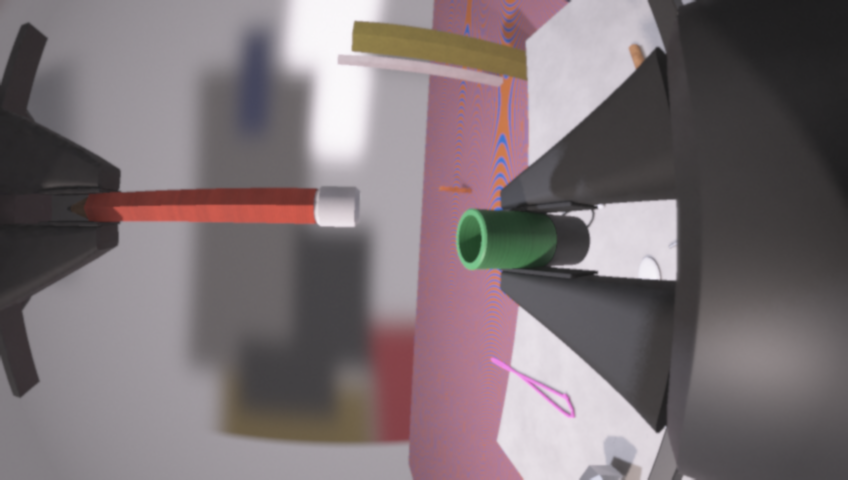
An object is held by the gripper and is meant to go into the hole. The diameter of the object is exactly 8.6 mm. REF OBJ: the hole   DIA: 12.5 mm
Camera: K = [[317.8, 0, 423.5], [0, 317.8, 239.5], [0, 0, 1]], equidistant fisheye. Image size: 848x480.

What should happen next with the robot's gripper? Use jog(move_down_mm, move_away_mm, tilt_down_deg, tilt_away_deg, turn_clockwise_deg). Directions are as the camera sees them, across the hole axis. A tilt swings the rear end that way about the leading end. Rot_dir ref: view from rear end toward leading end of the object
jog(6.8, 3.8, 0, -11, 0)
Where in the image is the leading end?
(360, 206)
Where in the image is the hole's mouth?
(469, 239)
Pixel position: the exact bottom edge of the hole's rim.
(468, 263)
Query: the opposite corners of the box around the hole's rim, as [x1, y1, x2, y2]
[458, 214, 481, 263]
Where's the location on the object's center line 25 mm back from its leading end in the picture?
(250, 205)
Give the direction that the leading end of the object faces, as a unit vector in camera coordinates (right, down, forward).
[0.99, 0.02, 0.17]
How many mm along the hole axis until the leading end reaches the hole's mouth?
28.7 mm
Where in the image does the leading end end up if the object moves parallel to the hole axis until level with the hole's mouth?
(477, 212)
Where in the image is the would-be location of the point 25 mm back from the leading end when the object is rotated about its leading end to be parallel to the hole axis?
(244, 204)
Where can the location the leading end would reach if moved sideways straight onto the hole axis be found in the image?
(356, 237)
